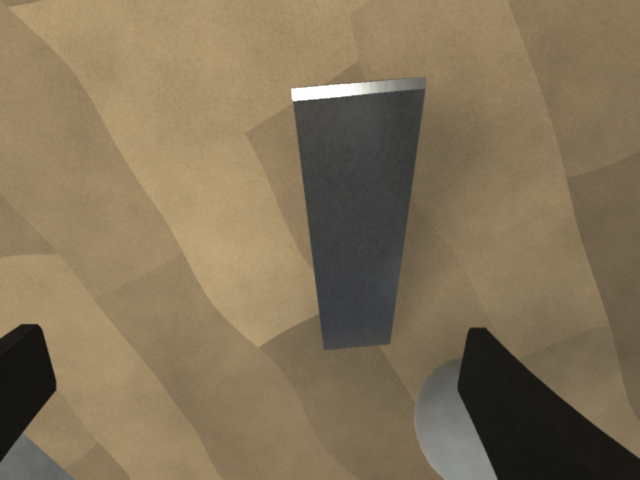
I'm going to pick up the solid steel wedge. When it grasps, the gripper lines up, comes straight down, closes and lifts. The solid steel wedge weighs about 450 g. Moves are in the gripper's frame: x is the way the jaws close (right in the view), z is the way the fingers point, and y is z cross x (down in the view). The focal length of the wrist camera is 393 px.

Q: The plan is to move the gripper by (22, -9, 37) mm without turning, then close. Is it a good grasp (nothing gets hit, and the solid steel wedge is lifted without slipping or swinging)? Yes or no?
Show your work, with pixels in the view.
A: Open fingertips: (189, 255) and (492, 259)
Their height above the table: 14 mm
Way in: clear.
The fingers overlap it by 15 mm from their tips.
Width at the pads: 25 mm
Once gripped, the pads press on it head-on.
Weight: about 450 g
Center of mass: (351, 204), 17 mm horizontally from the middle of where it's gripped
The pads can hold that.
Answer: Yes
